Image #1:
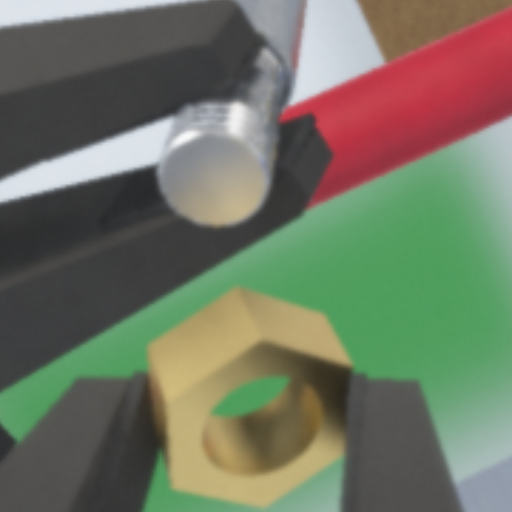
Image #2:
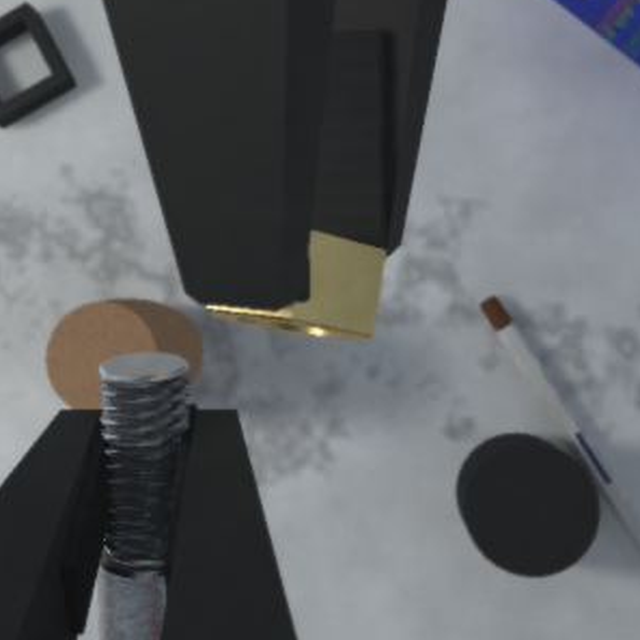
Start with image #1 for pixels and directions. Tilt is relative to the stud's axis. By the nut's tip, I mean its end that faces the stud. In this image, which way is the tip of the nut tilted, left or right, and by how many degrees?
Left, 19 degrees

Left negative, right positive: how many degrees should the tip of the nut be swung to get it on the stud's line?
19°

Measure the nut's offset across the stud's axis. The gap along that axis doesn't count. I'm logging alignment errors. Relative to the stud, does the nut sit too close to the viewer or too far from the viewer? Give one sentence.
It sits too far from the viewer.

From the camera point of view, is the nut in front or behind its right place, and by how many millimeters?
Behind, 18.9 mm

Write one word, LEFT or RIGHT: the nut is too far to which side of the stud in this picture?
RIGHT

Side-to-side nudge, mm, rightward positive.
-6.6 mm
